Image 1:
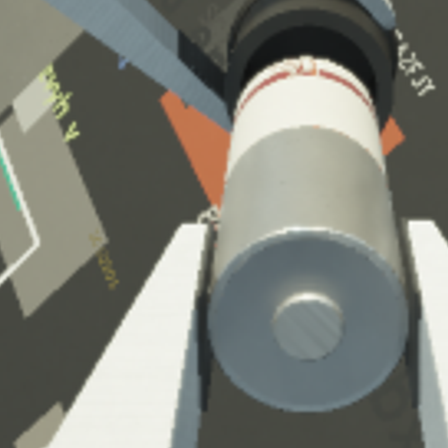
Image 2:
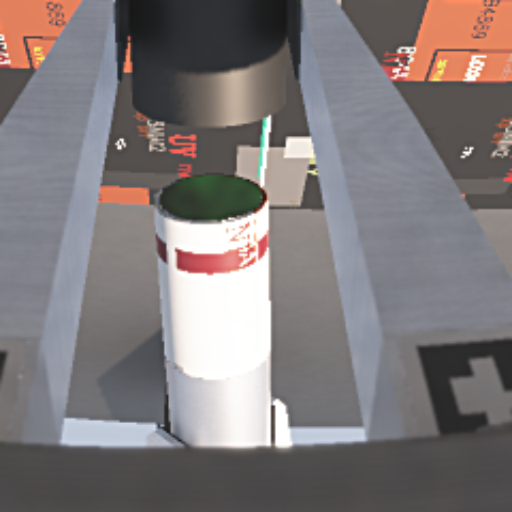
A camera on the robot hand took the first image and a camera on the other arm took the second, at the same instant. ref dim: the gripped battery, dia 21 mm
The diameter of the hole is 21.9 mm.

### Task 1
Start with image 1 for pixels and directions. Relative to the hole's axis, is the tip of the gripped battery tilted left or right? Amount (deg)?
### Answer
2° left

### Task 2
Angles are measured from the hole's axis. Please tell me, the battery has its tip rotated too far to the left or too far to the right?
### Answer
Too far to the left.
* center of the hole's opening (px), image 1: (308, 91)
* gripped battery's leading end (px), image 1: (305, 126)
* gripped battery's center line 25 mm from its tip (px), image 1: (306, 181)
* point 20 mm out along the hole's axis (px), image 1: (304, 128)
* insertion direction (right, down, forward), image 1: [0.02, -0.35, 0.94]
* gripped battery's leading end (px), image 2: (210, 197)
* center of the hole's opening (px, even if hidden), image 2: (209, 99)
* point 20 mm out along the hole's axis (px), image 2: (210, 200)
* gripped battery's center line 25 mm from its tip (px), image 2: (215, 309)
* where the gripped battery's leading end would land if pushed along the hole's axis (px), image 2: (209, 99)
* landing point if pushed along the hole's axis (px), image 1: (309, 91)
